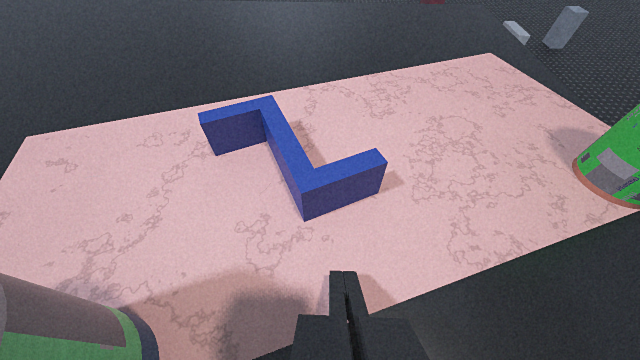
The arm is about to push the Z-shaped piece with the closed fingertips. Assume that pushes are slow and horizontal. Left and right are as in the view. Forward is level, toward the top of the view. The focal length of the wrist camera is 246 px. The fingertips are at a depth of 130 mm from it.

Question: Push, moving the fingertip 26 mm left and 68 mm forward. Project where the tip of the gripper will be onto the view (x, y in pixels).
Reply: (299, 181)

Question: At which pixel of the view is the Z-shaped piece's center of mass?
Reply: (286, 152)

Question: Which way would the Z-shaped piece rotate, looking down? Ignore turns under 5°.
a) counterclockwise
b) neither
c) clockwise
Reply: b

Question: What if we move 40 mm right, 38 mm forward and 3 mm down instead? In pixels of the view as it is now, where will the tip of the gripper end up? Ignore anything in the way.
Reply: (401, 221)
